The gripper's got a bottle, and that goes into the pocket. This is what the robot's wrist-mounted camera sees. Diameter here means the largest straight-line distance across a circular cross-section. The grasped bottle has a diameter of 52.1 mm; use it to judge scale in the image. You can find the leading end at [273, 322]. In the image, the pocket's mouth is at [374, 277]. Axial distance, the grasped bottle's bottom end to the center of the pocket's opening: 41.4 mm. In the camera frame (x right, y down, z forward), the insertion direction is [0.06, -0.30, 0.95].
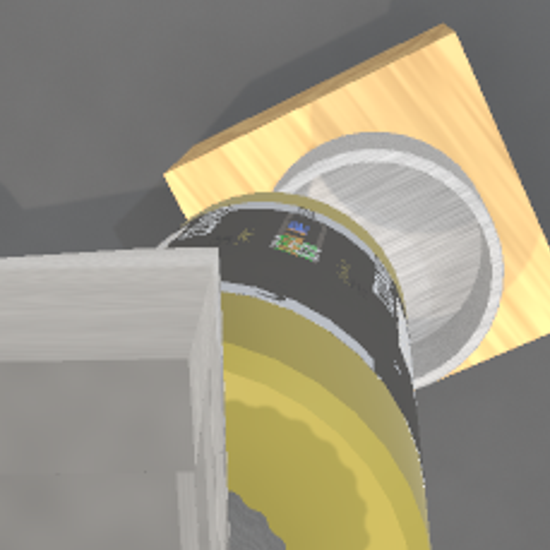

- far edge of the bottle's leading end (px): [258, 435]
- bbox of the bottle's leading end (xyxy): [153, 201, 395, 437]
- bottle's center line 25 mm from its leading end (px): [258, 360]
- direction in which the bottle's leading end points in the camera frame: [0.07, -0.23, 0.97]
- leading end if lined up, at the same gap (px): [374, 338]
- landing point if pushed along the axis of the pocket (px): [290, 264]
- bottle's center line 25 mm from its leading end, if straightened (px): [259, 370]
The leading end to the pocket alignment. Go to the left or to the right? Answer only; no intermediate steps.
right
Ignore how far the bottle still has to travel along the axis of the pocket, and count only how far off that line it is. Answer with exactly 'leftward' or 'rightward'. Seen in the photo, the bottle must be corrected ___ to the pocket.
rightward
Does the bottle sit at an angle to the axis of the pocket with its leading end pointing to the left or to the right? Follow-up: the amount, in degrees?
0.9° right
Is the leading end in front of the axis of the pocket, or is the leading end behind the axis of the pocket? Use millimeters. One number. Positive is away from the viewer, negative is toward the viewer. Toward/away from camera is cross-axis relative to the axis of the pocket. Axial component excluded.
-0.4
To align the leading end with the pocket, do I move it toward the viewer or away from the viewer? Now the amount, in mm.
0.4 mm away
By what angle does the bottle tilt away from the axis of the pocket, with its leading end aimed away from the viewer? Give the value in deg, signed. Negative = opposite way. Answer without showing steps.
3.9
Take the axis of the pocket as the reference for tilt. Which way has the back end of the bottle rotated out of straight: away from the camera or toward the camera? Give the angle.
Toward the camera, 3.9°
